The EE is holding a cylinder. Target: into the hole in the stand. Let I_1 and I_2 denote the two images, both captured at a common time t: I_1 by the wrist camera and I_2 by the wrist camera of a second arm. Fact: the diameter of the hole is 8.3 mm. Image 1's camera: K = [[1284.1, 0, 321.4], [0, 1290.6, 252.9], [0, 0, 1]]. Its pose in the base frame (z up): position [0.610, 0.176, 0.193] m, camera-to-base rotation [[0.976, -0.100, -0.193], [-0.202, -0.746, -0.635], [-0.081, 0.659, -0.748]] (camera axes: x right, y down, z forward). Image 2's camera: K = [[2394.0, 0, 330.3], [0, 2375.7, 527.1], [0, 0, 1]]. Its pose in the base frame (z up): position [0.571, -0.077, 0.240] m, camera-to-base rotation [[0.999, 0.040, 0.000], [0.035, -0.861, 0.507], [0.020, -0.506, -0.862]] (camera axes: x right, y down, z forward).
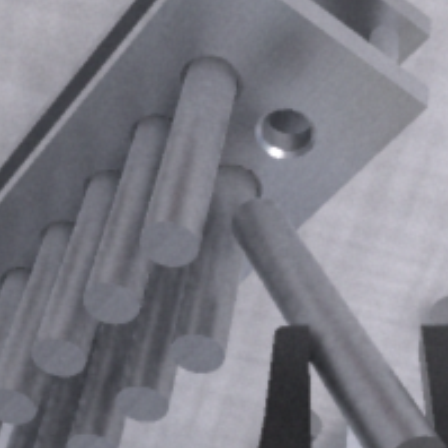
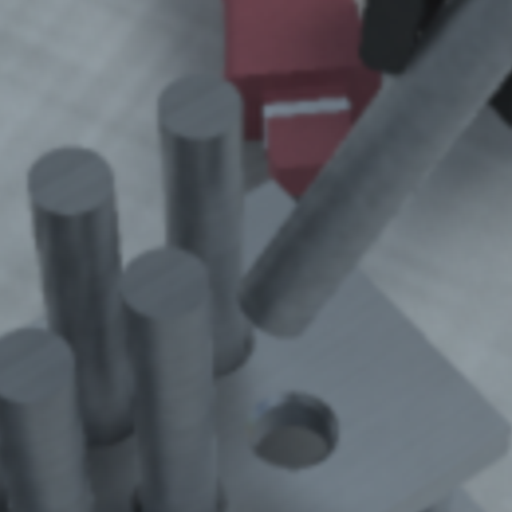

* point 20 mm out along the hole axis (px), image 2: (293, 321)
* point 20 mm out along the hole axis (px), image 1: (272, 213)
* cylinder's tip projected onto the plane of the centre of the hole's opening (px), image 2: (274, 427)
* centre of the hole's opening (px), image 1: (285, 133)
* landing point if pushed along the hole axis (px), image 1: (273, 133)
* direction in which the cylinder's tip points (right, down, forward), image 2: [-0.46, 0.52, 0.72]
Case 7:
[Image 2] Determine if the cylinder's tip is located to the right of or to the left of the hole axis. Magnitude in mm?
left, 2.0 mm
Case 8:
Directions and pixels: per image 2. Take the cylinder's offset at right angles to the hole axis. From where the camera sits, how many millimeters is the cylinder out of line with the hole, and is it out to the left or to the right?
2.0 mm, to the left
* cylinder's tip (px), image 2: (273, 305)
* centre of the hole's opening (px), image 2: (292, 430)
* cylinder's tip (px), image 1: (257, 222)
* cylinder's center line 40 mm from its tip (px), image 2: (479, 33)
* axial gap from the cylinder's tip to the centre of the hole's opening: 22.2 mm
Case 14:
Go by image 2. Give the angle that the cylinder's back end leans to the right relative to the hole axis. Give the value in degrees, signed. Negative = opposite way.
26
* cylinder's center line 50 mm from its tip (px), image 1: (383, 416)
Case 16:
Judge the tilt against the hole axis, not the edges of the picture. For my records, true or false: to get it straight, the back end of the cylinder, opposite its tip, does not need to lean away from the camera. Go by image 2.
True
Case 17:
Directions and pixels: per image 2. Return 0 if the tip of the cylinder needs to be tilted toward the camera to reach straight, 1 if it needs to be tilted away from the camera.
1
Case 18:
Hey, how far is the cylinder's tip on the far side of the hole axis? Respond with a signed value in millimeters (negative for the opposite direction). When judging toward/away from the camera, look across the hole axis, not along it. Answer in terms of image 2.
0.4
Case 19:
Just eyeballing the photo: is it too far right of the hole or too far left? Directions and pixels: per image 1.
It's too far left.
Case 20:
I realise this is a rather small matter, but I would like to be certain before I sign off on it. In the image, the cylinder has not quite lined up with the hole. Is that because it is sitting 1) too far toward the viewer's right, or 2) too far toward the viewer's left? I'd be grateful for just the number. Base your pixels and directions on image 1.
2
